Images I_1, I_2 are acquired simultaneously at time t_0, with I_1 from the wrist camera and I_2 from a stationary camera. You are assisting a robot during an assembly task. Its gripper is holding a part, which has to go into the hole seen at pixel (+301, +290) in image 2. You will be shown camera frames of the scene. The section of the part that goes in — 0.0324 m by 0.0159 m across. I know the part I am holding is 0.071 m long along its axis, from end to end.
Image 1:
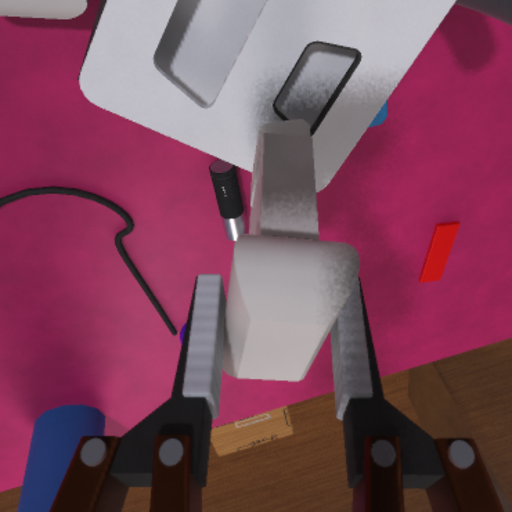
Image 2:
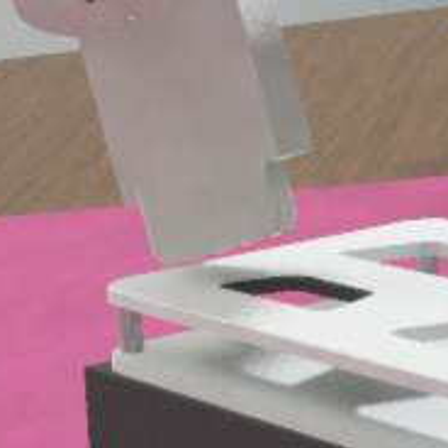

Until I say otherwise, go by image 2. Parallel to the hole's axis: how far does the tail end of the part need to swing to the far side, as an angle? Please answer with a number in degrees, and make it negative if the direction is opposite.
-12.6
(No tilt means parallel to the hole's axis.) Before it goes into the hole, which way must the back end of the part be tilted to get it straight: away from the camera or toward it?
The back end must be tilted 12.6° toward the camera.
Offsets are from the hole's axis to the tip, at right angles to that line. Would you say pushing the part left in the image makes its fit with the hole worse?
Yes
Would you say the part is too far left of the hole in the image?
Yes
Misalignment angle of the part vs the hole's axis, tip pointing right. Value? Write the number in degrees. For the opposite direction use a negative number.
13.3
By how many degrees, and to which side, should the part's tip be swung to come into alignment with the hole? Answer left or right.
13.3 degrees, left
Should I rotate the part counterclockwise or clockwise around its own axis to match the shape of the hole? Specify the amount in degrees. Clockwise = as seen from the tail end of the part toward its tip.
clockwise, 22.1°
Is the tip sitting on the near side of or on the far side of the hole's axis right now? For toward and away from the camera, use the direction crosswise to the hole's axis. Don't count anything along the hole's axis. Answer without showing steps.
far side
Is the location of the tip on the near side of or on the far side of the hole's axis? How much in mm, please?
far side, 18.9 mm
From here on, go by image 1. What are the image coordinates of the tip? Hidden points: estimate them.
[278, 148]
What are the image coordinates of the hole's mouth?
[313, 87]
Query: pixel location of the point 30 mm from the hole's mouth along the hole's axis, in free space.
[331, 124]
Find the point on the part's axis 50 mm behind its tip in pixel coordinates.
[278, 278]
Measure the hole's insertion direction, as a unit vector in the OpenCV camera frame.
[-0.10, -0.52, 0.85]
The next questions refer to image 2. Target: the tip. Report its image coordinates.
[236, 246]
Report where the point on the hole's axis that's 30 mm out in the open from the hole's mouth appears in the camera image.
[297, 139]
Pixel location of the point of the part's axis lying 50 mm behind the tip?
[171, 9]
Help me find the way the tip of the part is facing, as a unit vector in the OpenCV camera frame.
[0.27, 0.96, 0.11]
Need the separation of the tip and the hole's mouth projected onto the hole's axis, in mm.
5.7 mm
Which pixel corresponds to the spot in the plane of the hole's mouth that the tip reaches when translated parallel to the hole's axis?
[237, 273]
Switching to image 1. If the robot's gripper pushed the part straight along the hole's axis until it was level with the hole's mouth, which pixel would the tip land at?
[276, 141]
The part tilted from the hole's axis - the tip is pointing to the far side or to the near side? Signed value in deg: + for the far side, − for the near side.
-14.6
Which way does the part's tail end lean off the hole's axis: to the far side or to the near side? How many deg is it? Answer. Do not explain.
far side, 14.6°
